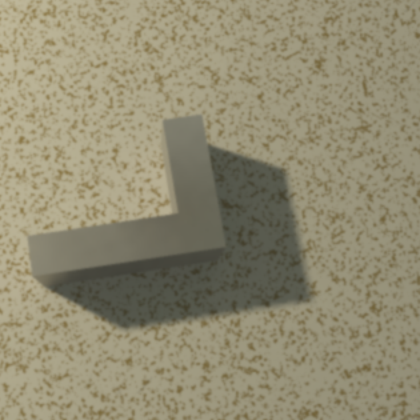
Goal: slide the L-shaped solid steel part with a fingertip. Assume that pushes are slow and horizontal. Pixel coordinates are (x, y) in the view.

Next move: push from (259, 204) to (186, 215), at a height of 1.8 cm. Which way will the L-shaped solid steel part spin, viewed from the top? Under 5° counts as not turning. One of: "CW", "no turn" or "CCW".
no turn
